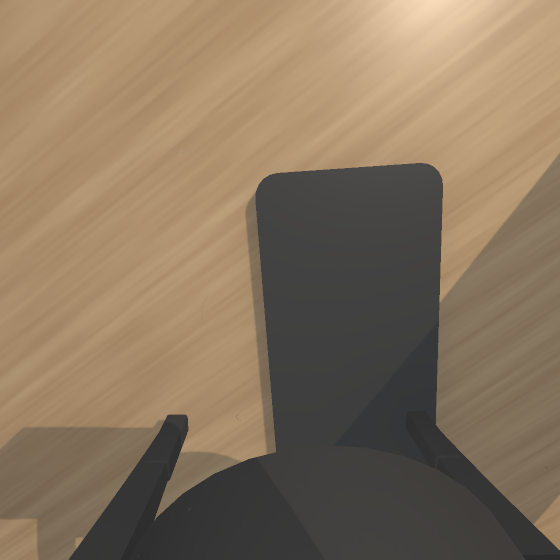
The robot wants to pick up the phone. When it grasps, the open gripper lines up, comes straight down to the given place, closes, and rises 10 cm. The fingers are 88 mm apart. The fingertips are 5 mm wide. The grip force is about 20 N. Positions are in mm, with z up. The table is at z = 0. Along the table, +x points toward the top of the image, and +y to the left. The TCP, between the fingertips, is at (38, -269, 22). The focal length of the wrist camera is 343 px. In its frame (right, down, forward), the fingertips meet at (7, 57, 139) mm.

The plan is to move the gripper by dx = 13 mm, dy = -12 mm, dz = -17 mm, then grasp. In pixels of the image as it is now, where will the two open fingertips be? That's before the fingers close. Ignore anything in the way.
(223, 372) and (419, 369)

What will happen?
A finger hits the phone on the way in.

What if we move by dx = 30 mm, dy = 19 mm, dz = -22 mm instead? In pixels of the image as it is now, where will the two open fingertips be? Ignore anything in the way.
(152, 332) and (349, 330)

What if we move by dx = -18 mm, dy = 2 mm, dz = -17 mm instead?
(193, 433) and (383, 430)

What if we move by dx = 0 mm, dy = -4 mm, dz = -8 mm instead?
(201, 411) and (407, 408)

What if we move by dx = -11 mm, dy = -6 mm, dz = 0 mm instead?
(203, 445) and (417, 442)
